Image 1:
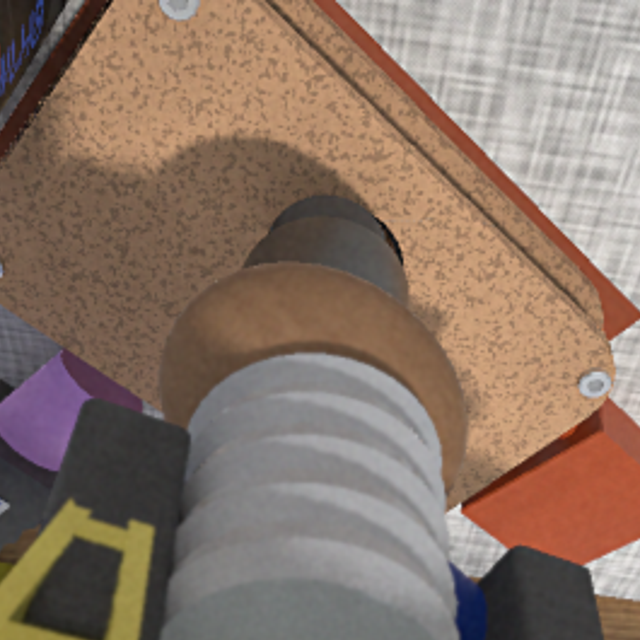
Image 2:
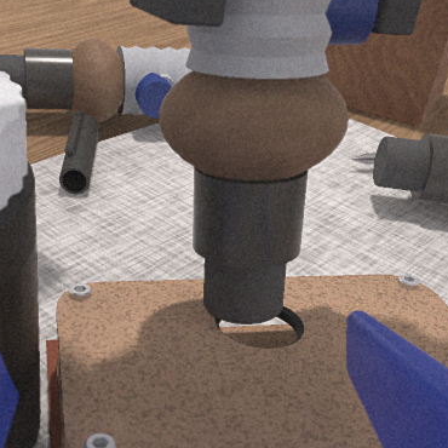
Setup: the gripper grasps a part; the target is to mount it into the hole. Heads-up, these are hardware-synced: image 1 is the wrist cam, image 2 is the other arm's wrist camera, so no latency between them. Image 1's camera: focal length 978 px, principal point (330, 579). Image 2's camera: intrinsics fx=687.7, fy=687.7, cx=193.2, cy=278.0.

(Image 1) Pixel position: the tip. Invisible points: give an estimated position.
(326, 253)
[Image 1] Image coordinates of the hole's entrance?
(335, 267)
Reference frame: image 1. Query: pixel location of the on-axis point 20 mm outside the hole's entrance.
(329, 348)
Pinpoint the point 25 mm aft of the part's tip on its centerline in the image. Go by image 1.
(320, 341)
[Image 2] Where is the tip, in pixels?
(242, 306)
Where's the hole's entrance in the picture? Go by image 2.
(259, 322)
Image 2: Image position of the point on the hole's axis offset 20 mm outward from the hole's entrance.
(272, 242)
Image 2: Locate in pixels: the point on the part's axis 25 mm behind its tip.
(248, 198)
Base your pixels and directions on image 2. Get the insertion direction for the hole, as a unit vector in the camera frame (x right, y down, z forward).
[-0.09, 0.86, 0.49]
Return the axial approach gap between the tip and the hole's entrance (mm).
3.0
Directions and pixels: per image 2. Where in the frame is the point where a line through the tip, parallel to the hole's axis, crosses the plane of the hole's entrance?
(241, 317)
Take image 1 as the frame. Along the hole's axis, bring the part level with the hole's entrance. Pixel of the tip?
(327, 242)
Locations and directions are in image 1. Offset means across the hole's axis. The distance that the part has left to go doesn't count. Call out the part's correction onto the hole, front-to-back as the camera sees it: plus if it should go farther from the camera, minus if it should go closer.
+3.9 mm
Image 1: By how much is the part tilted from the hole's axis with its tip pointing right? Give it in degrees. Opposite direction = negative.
-0.8
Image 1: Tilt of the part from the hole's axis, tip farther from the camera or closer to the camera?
Farther
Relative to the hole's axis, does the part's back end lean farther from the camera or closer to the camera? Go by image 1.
Closer
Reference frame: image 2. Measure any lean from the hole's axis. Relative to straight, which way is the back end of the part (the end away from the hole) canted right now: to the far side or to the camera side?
Far side
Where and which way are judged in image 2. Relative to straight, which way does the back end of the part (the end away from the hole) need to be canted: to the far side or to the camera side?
Camera side
